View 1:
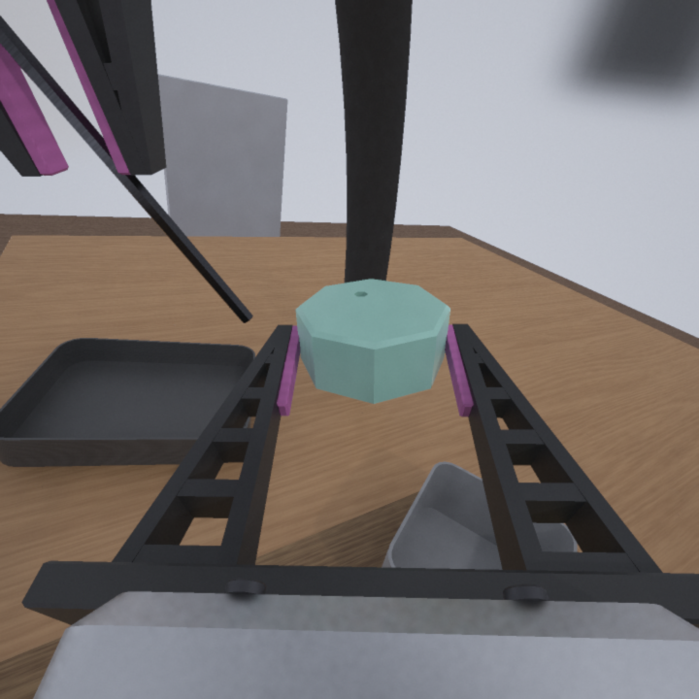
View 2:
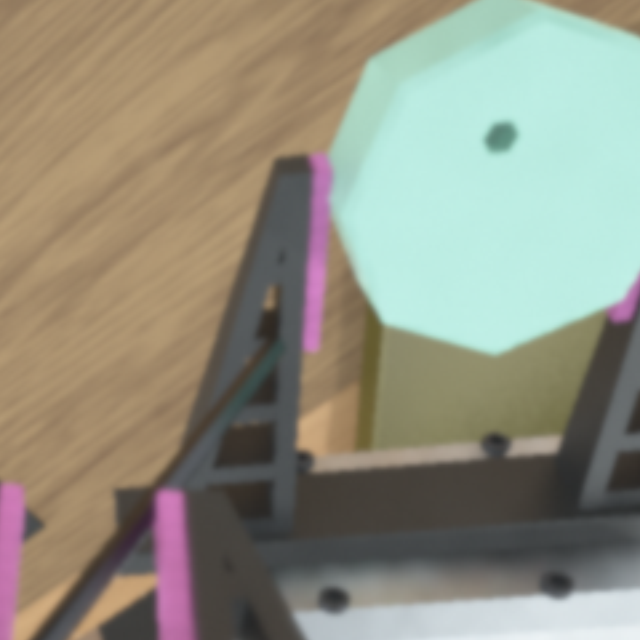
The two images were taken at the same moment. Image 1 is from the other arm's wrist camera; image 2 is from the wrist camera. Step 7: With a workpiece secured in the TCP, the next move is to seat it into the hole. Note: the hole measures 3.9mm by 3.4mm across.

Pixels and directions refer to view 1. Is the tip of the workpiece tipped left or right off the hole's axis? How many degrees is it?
29° right

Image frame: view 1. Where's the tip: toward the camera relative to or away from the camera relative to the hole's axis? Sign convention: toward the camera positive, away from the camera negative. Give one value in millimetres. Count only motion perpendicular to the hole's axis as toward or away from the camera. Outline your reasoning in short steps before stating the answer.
View 1: tip at (248, 319), hole at (361, 294)
View 2: tip at (275, 345), hole at (501, 137)
Let g be the gap along the axis, d the offset away from view 1's camera, and s the offset to the right in view 1
s ≈ -28.2 mm
In view 1 it looks -5.4 mm out along the axis: 0.92 g + 0.39 d + 0.06 s = -5.4
In view 2 it looks -4.4 mm out along the axis: 0.41 g - 0.67 d + 0.61 s = -4.4
Solving: g = 3.2 mm, d = -17.1 mm
Answer: 17.1

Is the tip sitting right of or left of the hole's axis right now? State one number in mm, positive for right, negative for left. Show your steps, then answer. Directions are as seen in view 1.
Tip at (248, 319), hole at (361, 294)
Gap along the axis ≈ 3.2 mm
Pushed straight in, it lands at (250, 331)
Its miss has a component of 112.4 px left
Scale that way ≈ 3.98 px/mm
Offset = 112.4 / 3.98 = 28.2 mm
Answer: -28.2
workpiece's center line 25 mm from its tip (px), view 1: (165, 222)
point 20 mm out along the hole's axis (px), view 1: (360, 219)
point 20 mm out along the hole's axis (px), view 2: (569, 189)
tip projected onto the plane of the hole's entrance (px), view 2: (271, 335)

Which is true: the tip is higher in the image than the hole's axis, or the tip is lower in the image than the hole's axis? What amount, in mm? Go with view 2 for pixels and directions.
24.4 mm lower

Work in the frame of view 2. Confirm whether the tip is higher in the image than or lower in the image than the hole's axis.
lower
